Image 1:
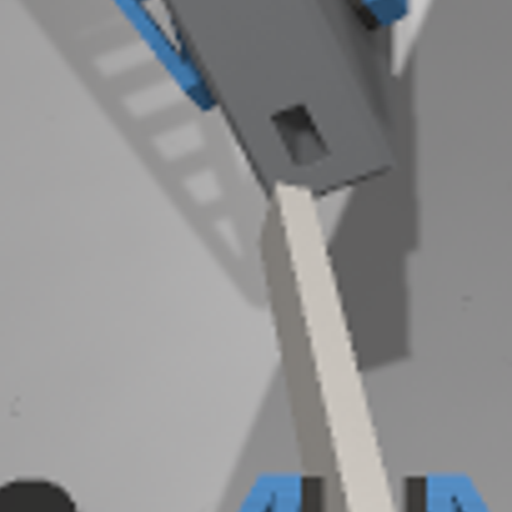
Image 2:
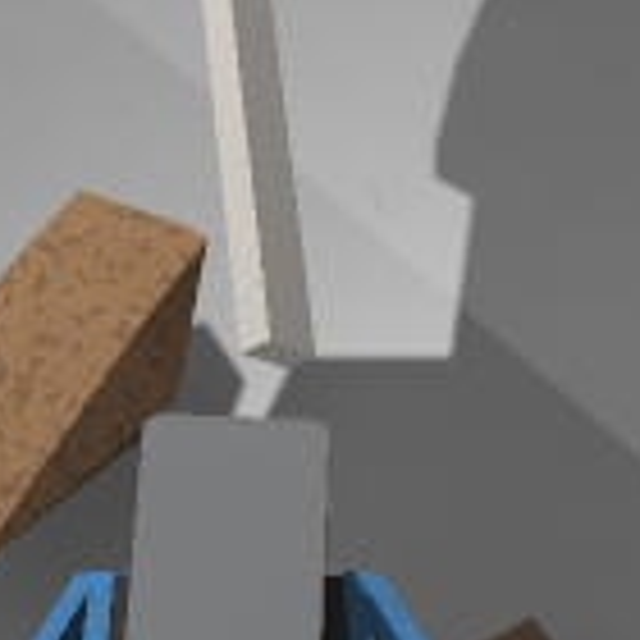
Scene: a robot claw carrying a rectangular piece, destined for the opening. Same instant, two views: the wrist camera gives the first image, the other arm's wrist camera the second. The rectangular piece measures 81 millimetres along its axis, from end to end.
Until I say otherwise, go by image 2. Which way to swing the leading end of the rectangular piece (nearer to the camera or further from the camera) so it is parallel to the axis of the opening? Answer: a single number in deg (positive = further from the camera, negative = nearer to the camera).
-1
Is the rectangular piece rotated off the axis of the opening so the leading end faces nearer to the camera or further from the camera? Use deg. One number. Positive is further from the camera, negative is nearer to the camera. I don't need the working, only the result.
1
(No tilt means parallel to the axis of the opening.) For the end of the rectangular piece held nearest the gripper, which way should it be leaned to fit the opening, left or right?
right
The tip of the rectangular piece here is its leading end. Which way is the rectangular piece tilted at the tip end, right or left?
Right
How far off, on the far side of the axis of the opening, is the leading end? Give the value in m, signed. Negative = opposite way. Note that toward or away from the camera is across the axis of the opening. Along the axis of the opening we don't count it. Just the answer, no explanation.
0.0007
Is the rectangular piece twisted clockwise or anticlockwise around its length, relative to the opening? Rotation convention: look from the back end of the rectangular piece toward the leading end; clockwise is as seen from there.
Clockwise
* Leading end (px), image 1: (284, 216)
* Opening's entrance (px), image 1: (300, 137)
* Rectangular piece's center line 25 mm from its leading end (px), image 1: (308, 321)
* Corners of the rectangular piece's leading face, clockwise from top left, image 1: (275, 182), (310, 189), (293, 248), (258, 242)
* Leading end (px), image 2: (278, 355)
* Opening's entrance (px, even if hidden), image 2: (252, 499)
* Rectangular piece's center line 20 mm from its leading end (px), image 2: (259, 188)
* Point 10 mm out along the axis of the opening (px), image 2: (257, 407)
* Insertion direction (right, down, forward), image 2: [-0.06, 0.91, -0.41]
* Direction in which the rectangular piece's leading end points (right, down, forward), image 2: [0.10, 0.91, -0.40]
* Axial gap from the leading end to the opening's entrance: 0.0164 m
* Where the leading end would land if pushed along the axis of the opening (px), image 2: (270, 502)
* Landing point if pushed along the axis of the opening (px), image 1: (289, 147)
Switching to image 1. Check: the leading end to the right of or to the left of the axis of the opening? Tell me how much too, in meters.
0.0012 m left
